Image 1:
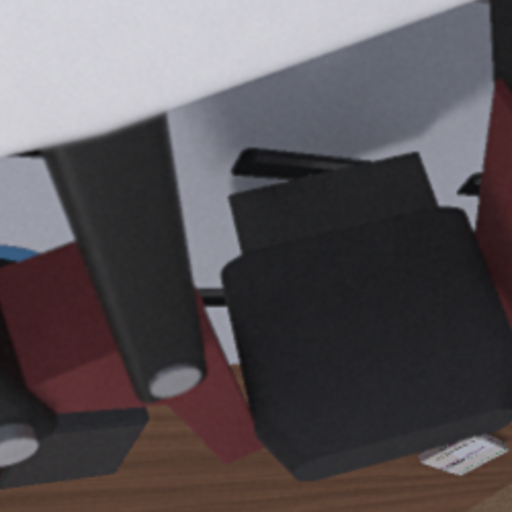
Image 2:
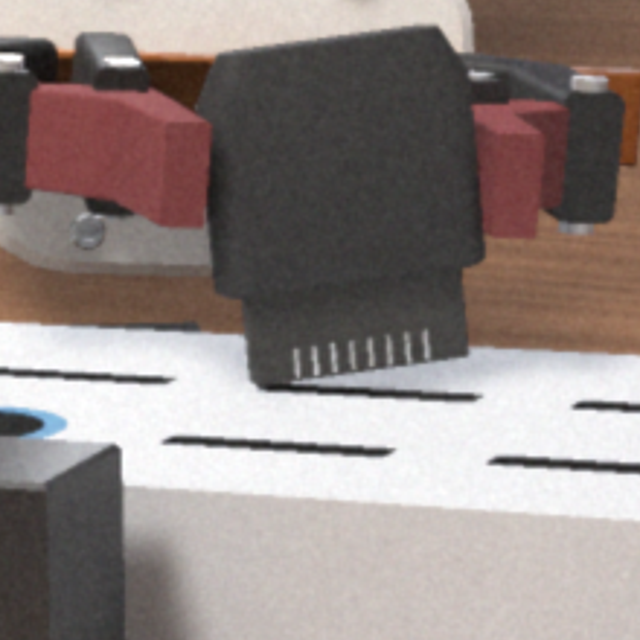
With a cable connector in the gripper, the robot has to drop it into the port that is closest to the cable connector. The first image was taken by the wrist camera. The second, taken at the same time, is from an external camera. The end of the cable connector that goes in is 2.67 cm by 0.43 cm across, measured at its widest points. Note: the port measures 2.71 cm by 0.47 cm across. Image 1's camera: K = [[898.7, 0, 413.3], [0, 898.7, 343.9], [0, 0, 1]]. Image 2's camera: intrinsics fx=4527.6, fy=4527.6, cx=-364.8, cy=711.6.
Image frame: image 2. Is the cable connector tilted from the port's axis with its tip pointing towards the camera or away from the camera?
towards
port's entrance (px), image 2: (369, 392)
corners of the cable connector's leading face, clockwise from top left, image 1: (226, 193), (418, 149), (419, 169), (232, 212)

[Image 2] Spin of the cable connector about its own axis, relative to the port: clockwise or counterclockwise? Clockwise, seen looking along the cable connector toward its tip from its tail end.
counterclockwise
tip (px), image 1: (325, 181)
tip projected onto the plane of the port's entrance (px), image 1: (319, 166)
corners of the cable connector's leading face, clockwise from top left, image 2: (248, 382), (462, 352), (470, 357), (255, 387)

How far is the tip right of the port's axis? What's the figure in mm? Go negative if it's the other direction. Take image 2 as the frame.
-1

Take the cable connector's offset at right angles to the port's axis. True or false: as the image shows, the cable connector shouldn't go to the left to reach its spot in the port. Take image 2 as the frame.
True
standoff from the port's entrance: 3 mm
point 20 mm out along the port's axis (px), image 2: (368, 230)

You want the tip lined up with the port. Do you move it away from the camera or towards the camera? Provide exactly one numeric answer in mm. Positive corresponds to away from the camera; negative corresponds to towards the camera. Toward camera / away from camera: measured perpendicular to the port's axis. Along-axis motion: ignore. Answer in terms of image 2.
-1
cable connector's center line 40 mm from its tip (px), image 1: (405, 442)
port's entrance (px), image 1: (326, 169)

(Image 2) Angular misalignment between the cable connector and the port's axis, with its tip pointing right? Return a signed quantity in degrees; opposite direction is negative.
5
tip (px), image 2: (359, 369)
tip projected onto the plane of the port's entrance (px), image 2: (359, 391)
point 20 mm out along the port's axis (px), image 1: (374, 287)

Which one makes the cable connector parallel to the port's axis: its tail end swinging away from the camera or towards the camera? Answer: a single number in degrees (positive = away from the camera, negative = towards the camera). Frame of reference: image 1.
4

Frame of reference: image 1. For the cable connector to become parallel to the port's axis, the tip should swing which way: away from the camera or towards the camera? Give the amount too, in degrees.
towards, 4 degrees

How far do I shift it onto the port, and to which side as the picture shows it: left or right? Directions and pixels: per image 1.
1 mm to the right

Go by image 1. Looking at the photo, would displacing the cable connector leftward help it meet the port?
No

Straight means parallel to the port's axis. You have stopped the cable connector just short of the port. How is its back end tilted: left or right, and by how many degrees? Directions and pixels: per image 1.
Left, 4°

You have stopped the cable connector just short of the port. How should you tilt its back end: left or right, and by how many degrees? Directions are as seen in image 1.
Right, 4°
